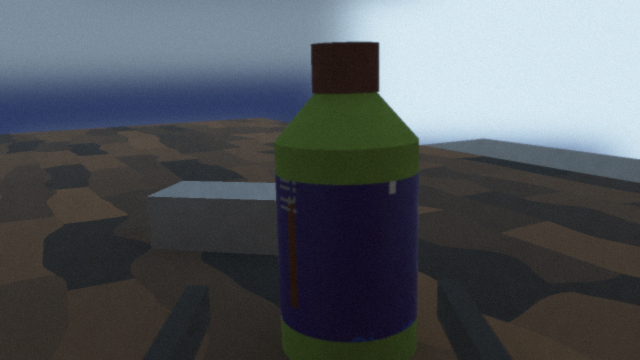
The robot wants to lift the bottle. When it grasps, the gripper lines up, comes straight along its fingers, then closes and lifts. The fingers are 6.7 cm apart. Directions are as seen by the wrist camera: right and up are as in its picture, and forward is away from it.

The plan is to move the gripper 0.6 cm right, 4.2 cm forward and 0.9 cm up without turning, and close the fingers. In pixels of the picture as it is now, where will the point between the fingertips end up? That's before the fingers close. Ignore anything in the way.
(339, 250)

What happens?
The fingers miss it, and close on air.

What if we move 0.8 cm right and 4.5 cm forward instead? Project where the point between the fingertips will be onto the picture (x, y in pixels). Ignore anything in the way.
(342, 272)

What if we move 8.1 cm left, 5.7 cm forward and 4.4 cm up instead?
(120, 159)

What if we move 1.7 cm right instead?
(382, 298)

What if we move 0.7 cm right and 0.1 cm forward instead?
(345, 297)
